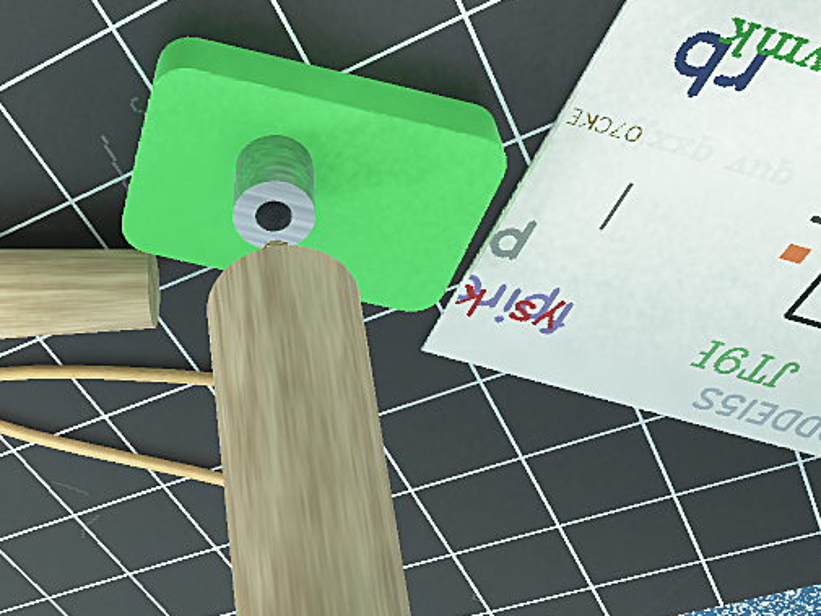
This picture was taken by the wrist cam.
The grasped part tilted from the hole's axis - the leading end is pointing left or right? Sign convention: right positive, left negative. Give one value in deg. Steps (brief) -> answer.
Leading end at [276, 253]
50 mm back along its center line: [303, 468]
If it were straight, that would be at [275, 475]
The difference has a component of 28.5 px right
At about 7.64 px/mm, that's 28.5 / 7.64 = 3.7 mm
Its back end leans asin(3.7 / 50) = 4° that way, so its leading end points left
So: -4

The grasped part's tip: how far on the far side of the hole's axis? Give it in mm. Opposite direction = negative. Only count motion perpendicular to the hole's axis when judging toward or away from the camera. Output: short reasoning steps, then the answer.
Leading end at [276, 253], hole at [273, 216]
Gap along the axis ≈ 14.7 mm
Pushed straight in, it lands at [276, 205]
Its miss has a component of 10.8 px towards the camera
Scale that way ≈ 4.6 px/mm
Offset = 10.8 / 4.6 = 2.3 mm
So: -2.3

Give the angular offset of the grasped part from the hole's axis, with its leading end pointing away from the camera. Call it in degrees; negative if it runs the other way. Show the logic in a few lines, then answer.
If it were straight, the grasped part would be seen about 36° from end-on
It's seen about 35° from end-on
Its back end leans 36 - 35 = 1° towards the camera, so its leading end points away from the camera
So: 1

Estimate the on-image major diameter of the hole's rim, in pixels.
37 px

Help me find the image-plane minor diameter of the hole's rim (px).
30 px

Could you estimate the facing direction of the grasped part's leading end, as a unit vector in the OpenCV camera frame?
[0.02, -0.61, 0.80]
